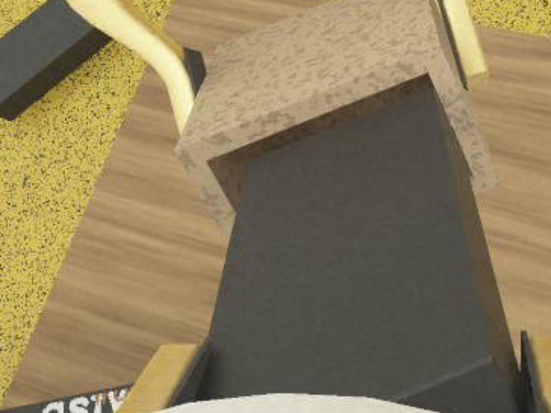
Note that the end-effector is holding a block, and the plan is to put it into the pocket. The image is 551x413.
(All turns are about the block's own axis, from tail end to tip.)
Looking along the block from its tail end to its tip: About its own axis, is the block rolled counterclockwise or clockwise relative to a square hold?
counterclockwise
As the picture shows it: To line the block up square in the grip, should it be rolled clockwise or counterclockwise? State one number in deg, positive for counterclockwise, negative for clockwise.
-22
